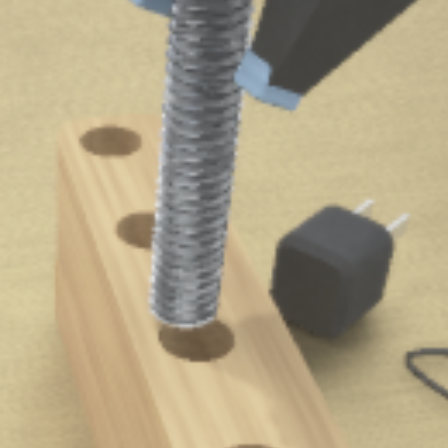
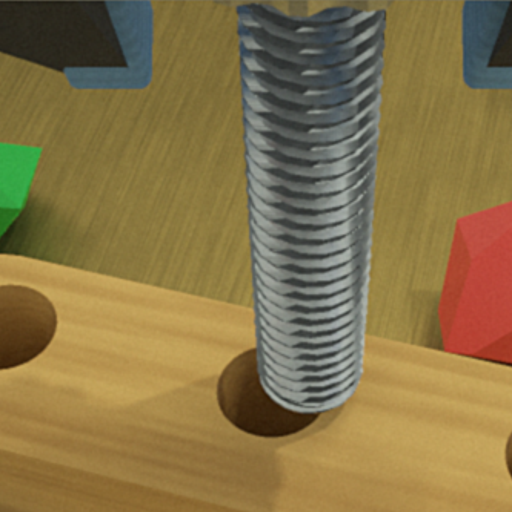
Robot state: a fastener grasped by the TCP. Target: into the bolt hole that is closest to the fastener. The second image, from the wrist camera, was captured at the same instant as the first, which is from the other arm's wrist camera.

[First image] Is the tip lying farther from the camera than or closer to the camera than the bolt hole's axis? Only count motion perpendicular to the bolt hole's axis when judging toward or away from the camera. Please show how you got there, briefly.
The first image: tip at x=183, y=309, bolt hole at x=196, y=338
The second image: tip at x=310, y=372, bolt hole at x=272, y=390
Let g be the gap along the axis, d the offset away from the first image's camera, and s the offset to the right in the first image
s ≈ -3.7 mm
In the first image it looks 6.0 mm out along the axis: 0.81 g + 0.59 d = 6.0
In the second image it looks 2.4 mm out along the axis: 0.56 g - 0.5 d - 0.66 s = 2.4
Solving: g = 4.0 mm, d = 4.6 mm
So: farther
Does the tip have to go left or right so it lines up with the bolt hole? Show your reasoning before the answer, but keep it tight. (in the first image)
Tip at x=183, y=309, bolt hole at x=196, y=338
Gap along the axis ≈ 4.1 mm
Pushed straight in, it lands at x=181, y=324
Its miss has a component of 16.4 px left
Scale that way ≈ 4.45 px/mm
Offset = 16.4 / 4.45 = 3.7 mm
So: right
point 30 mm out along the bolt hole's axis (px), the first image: x=209, y=220
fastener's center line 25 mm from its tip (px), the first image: x=192, y=210
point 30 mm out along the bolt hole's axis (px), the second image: x=266, y=264
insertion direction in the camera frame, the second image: [0.00, 0.57, 0.82]
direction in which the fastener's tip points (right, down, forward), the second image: [0.00, 0.57, 0.82]
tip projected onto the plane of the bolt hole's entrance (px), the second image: x=310, y=387
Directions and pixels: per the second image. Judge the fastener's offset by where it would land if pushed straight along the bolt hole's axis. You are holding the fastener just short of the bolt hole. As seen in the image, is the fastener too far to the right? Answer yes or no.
Yes
